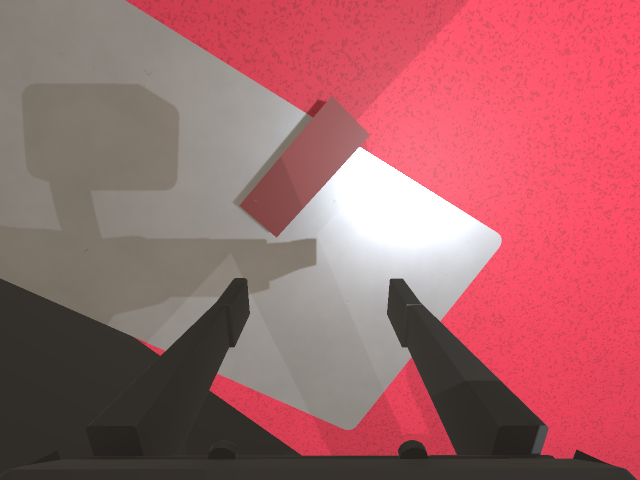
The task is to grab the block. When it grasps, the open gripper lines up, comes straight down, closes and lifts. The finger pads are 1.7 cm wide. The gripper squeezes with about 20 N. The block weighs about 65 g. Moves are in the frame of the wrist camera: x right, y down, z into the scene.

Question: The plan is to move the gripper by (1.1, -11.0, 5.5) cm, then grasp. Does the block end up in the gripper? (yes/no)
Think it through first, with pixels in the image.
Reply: Open fingertips: (286, 122) and (383, 123)
Their height above the table: 1.3 cm
Way in: clear.
The fingers overlap it by 0.8 cm from their tips.
They meet a corner or a slope.
That's too steep for friction to hold.
Answer: no
